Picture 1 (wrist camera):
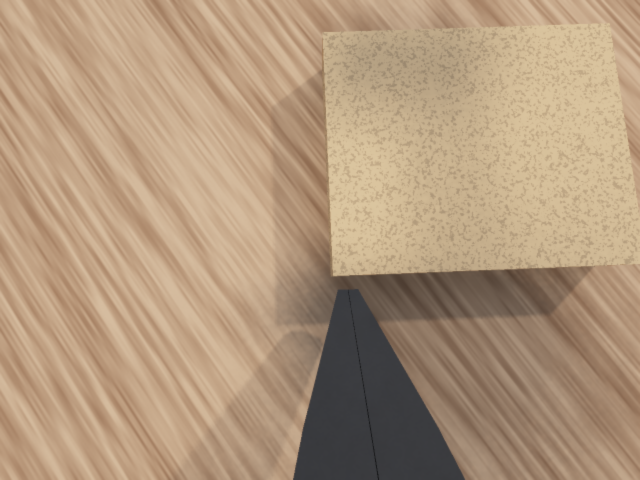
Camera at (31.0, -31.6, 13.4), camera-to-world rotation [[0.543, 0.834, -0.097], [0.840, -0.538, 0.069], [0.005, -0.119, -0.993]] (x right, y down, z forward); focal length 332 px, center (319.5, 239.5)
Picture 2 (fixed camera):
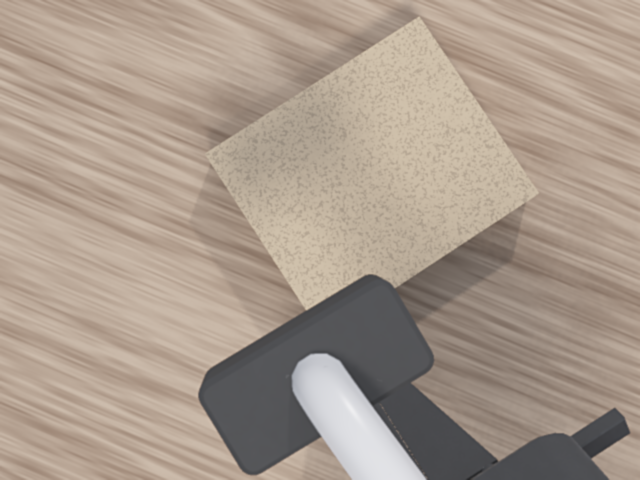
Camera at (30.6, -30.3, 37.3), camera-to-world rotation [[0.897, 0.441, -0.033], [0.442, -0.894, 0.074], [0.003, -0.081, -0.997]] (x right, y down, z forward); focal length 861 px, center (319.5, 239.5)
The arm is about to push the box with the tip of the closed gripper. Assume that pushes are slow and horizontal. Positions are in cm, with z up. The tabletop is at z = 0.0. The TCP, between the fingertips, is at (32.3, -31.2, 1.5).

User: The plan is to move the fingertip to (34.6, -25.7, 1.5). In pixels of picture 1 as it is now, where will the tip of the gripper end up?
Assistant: (512, 274)

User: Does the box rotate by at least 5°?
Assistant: No.
